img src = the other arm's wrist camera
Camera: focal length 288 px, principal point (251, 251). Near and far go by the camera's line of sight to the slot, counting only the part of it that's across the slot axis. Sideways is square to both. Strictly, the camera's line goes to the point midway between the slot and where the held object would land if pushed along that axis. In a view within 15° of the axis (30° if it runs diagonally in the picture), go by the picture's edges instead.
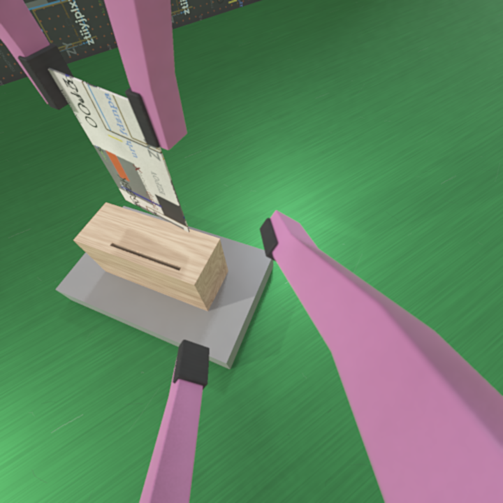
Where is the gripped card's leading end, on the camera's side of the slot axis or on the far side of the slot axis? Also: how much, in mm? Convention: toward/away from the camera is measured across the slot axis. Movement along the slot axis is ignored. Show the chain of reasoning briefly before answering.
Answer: Lower end at (156, 215), slot at (144, 256)
Gap along the axis ≈ 15.5 mm
Pushed straight in, it lands at (164, 229)
Its miss has a component of 14.3 px away from the camera
Scale that way ≈ 1.13 px/mm
Offset = 14.3 / 1.13 = 12.7 mm
So: far side, 12.7 mm
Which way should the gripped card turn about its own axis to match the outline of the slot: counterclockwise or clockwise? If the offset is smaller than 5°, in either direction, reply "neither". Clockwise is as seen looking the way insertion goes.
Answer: counterclockwise
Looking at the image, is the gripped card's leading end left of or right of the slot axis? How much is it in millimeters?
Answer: right, 20.5 mm
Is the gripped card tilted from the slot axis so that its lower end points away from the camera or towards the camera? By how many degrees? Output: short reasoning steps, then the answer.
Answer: If it were straight, the gripped card would be seen about 44° from end-on
It's seen about 41° from end-on
Its upper end leans 44 - 41 = 3° towards the camera, so its lower end points away from the camera
So: away, 3°
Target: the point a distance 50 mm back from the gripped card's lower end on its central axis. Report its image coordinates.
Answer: (127, 155)
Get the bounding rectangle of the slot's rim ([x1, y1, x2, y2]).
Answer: [109, 242, 181, 270]
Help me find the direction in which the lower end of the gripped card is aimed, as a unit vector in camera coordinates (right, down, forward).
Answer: [0.01, 0.50, 0.87]
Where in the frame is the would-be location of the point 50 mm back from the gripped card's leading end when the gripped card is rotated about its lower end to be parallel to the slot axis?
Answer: (124, 153)
